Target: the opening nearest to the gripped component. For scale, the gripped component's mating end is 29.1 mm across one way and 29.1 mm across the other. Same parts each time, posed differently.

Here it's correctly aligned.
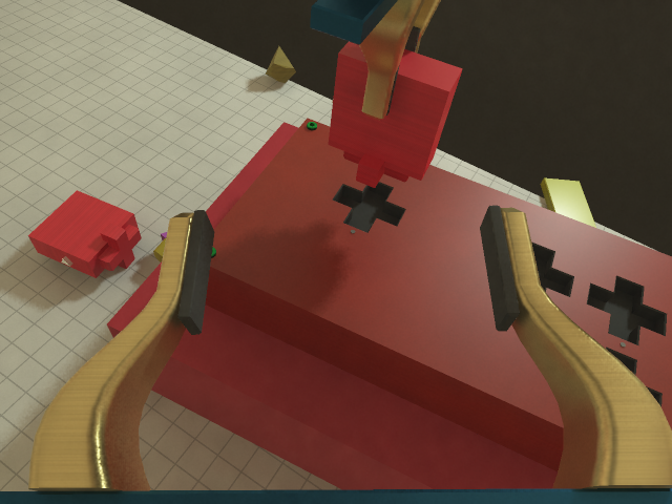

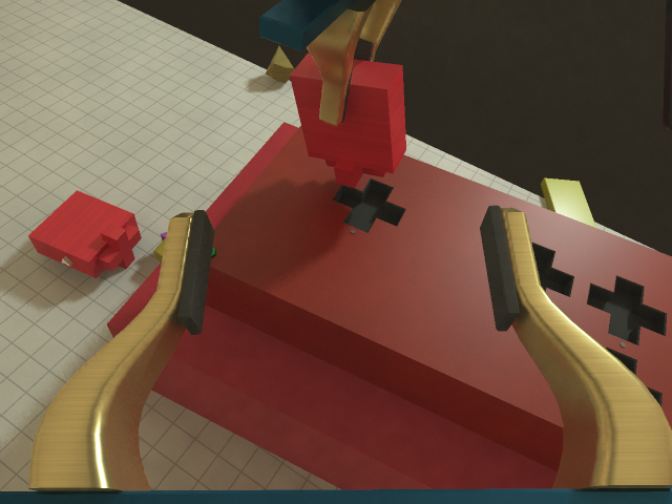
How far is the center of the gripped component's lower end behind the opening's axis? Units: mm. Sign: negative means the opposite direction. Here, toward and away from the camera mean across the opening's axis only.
12
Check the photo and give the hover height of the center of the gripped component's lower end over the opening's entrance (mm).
12 mm

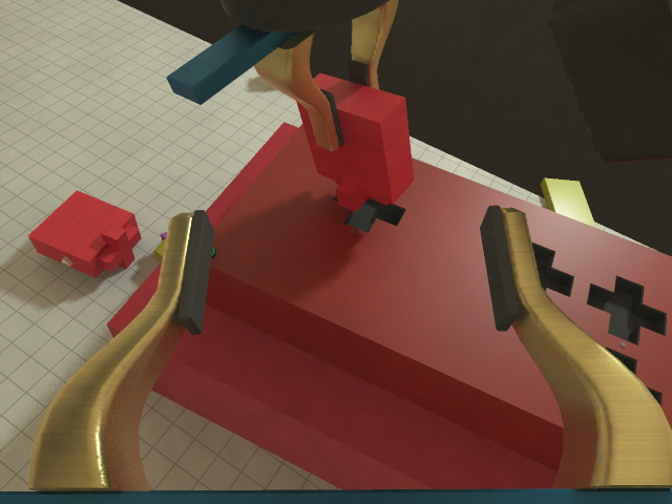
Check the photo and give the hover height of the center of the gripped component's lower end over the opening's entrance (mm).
10 mm

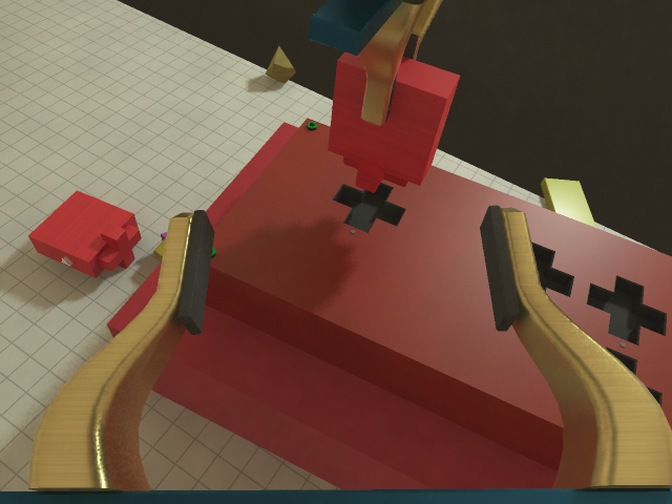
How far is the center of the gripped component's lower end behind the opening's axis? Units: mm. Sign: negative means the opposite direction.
0
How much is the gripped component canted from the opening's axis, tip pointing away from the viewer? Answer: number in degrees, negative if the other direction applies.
0
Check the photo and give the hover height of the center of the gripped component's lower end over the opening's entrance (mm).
22 mm

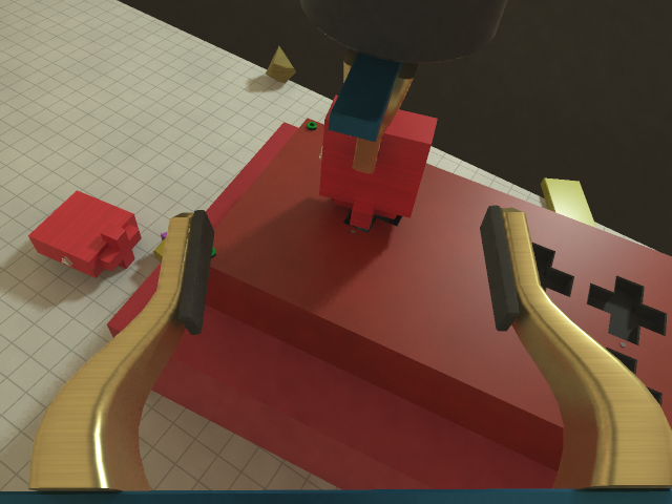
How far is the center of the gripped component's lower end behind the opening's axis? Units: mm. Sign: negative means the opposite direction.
-2
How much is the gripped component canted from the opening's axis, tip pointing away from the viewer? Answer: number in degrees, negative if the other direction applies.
1
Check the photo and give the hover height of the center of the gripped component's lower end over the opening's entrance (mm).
1 mm
